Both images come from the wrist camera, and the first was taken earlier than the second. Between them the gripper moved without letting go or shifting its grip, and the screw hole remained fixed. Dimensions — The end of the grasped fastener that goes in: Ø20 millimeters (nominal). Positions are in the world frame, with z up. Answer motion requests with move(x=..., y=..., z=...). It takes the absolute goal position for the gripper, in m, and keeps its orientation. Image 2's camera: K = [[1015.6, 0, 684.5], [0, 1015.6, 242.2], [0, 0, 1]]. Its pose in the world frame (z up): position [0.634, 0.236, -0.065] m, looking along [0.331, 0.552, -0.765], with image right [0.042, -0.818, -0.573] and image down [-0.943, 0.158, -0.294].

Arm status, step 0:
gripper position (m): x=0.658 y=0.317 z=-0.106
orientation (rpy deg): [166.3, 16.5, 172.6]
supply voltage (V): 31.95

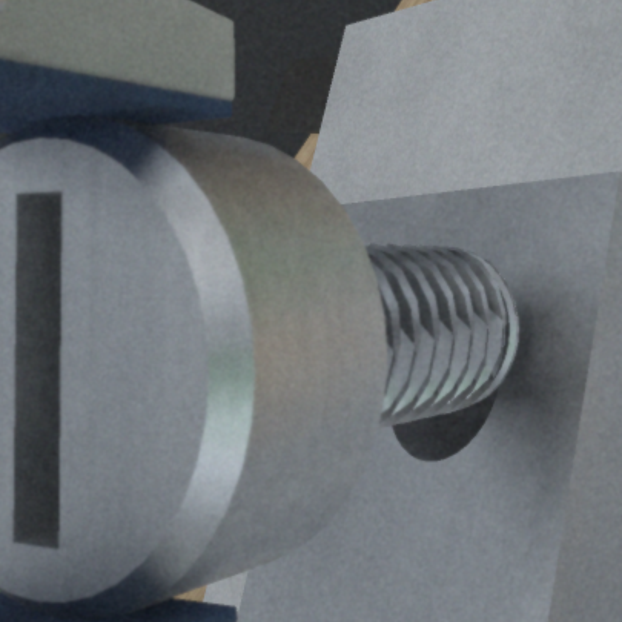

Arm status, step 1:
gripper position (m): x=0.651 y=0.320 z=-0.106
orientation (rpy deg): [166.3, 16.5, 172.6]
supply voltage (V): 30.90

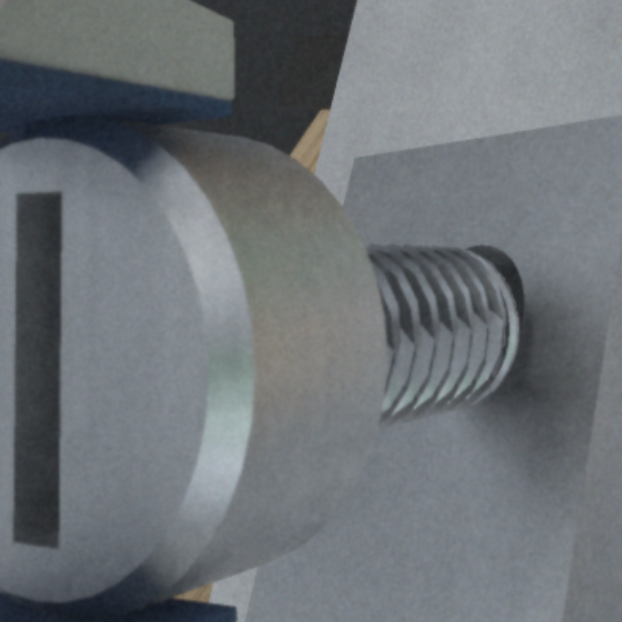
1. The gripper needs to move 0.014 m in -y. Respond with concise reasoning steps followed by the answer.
Now at x=0.651 y=0.320 z=-0.106
Move by x=0.000 y=-0.014 z=0.000
x: 0.651 + 0.000 = 0.651
y: 0.320 - 0.014 = 0.306
z: -0.106 + 0.000 = -0.106
Answer: move(x=0.651, y=0.306, z=-0.106)
